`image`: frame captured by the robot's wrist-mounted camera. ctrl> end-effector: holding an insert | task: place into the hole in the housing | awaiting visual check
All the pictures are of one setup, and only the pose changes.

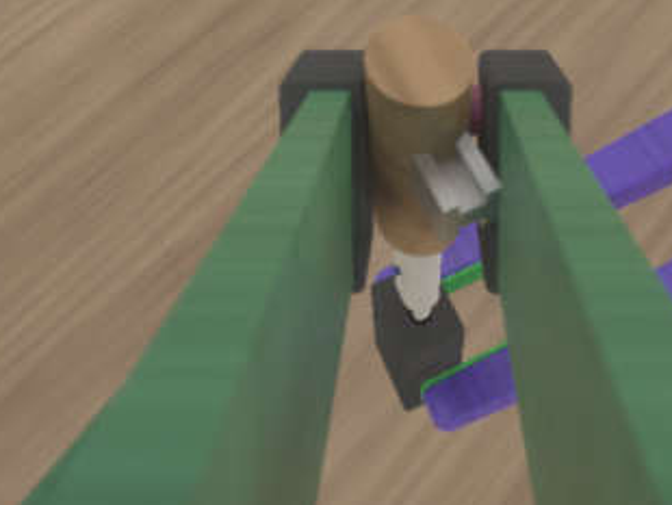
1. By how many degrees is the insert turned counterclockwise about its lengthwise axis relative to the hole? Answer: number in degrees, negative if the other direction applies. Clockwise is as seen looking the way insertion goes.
0
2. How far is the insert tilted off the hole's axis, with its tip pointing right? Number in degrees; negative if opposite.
0
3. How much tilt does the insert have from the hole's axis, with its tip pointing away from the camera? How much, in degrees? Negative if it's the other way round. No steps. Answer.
0
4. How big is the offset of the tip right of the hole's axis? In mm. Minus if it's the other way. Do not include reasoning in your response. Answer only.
0.0
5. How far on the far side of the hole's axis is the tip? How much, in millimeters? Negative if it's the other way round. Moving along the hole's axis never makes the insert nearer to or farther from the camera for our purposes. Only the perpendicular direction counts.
0.0
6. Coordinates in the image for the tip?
(417, 304)
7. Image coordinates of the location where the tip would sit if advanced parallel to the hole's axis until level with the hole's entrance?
(417, 307)

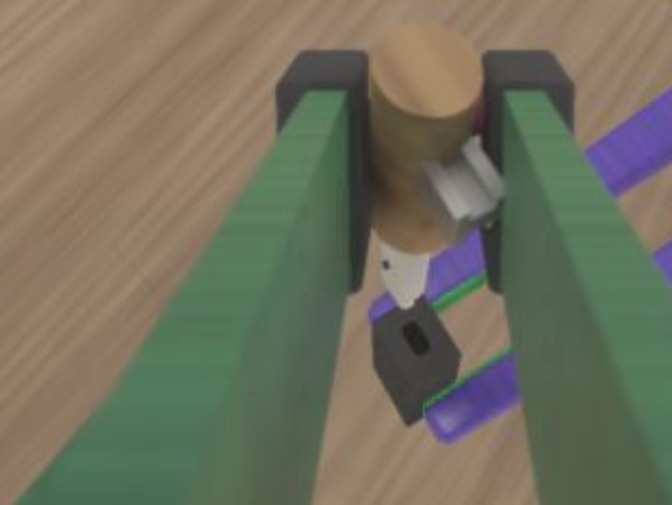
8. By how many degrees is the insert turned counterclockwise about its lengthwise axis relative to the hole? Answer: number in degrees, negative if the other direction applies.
-2
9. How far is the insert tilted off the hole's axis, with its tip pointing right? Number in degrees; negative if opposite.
-2
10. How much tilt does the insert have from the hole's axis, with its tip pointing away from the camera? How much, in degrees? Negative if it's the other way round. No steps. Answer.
0
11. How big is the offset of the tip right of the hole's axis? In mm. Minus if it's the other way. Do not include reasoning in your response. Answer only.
-2.8
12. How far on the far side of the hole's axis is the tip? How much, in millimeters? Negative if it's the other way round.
0.9
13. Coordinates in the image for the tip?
(401, 293)
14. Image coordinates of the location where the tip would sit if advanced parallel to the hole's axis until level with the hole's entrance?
(400, 332)

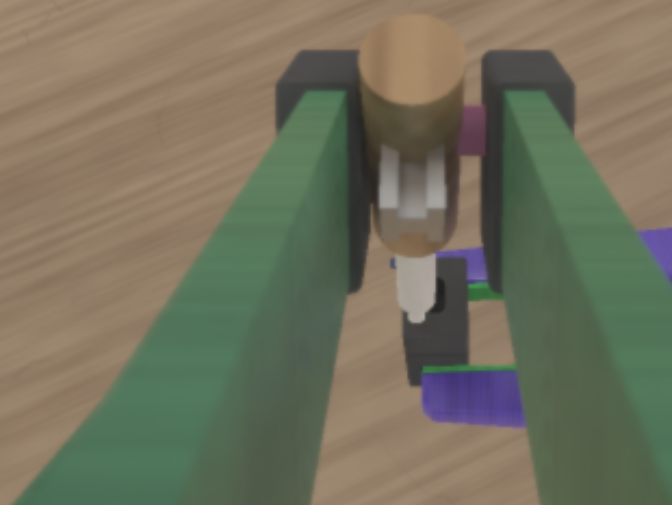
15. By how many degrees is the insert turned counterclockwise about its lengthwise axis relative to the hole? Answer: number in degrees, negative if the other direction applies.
0
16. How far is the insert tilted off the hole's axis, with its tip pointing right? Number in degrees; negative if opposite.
-2
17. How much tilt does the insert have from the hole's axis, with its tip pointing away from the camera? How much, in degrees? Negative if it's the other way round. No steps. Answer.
-1
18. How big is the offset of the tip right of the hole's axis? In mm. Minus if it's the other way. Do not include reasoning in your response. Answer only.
-3.1
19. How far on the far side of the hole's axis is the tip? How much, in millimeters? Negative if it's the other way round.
-3.7
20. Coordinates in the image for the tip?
(416, 306)
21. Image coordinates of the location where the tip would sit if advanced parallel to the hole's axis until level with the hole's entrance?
(417, 319)
